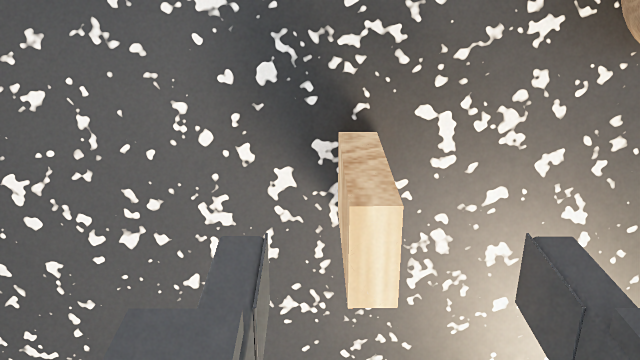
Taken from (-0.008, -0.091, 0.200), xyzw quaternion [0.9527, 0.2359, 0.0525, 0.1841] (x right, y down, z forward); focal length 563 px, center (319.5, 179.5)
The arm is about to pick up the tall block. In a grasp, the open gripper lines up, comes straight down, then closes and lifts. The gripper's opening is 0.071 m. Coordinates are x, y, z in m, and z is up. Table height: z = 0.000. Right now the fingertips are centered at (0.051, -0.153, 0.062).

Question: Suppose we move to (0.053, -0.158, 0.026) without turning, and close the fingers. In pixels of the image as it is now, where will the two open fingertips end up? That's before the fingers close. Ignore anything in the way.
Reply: (274, 227) and (479, 227)

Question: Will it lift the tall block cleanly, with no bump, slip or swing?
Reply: Yes.

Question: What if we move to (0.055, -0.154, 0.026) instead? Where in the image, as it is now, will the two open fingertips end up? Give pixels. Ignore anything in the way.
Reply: (285, 218) and (492, 218)

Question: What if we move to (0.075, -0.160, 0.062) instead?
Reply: (332, 320) and (572, 320)
